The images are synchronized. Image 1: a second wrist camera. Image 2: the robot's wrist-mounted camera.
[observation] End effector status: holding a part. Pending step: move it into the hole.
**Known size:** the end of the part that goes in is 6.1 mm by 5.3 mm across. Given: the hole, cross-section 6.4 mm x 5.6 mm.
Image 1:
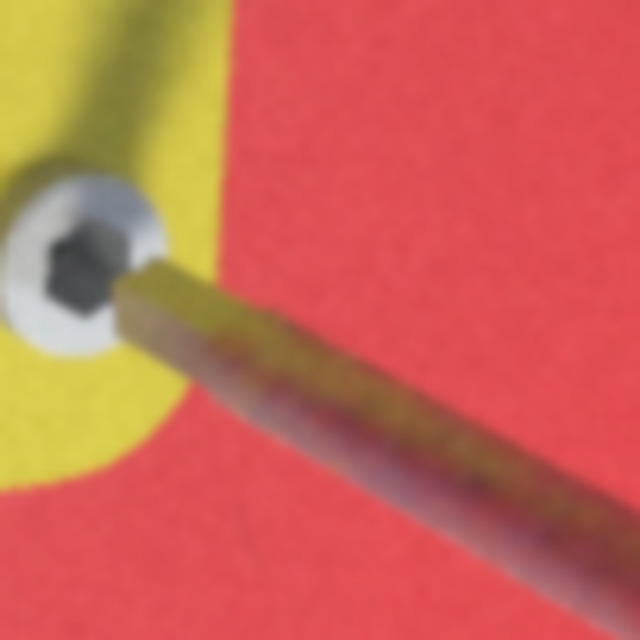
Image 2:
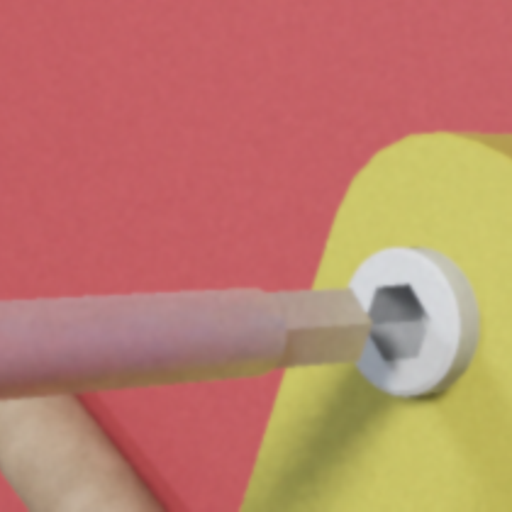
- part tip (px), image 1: [150, 302]
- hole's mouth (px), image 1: [88, 268]
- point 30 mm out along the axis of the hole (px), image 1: [396, 441]
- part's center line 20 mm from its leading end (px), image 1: [356, 419]
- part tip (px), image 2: [342, 325]
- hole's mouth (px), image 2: [396, 322]
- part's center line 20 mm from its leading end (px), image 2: [155, 339]
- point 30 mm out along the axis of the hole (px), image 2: [117, 343]
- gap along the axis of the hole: 6.5 mm
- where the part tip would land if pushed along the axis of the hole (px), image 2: [396, 321]
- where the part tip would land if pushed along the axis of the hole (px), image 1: [89, 268]
